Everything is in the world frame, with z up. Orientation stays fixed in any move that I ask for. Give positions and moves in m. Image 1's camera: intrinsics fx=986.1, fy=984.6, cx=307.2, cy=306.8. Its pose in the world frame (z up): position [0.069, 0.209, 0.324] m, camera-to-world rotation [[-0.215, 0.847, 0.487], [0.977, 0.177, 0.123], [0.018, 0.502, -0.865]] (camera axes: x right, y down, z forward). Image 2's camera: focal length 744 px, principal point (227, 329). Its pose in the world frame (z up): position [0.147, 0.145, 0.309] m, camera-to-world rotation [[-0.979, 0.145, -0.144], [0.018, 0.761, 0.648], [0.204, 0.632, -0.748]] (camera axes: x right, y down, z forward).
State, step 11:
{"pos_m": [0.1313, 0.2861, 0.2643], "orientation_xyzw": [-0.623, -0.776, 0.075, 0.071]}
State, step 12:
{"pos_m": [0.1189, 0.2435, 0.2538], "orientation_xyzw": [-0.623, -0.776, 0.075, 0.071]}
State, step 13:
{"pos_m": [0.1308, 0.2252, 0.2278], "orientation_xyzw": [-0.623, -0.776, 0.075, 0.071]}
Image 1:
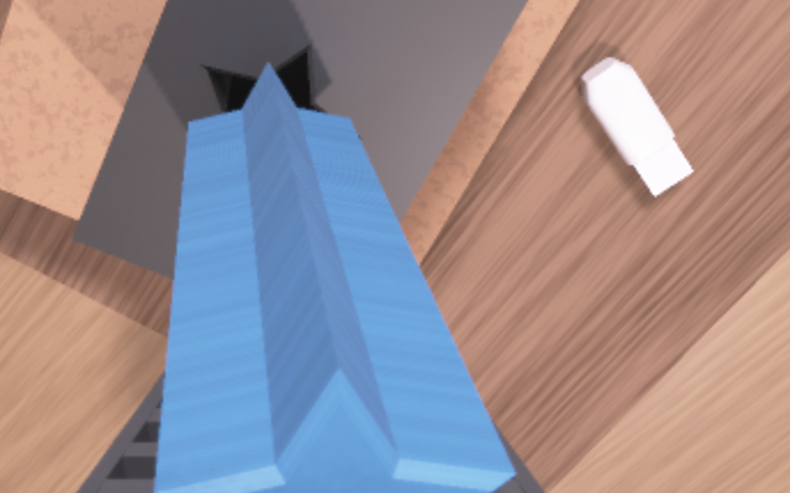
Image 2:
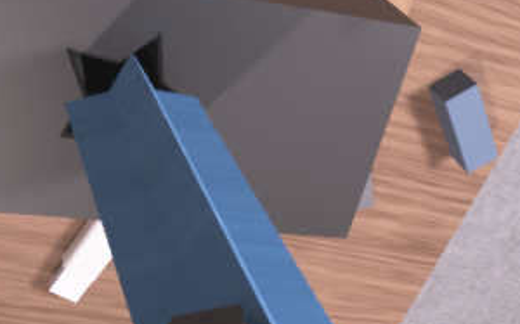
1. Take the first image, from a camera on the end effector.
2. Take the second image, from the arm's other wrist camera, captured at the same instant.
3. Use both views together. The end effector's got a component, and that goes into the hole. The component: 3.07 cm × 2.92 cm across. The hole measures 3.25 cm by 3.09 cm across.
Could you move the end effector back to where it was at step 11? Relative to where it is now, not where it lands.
[0.0005, 0.0609, 0.0365]

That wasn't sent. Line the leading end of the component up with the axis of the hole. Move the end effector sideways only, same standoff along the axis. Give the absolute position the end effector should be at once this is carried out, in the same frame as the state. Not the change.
[0.1309, 0.2253, 0.2278]

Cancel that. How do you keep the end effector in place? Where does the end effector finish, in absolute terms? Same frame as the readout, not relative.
[0.1308, 0.2252, 0.2278]
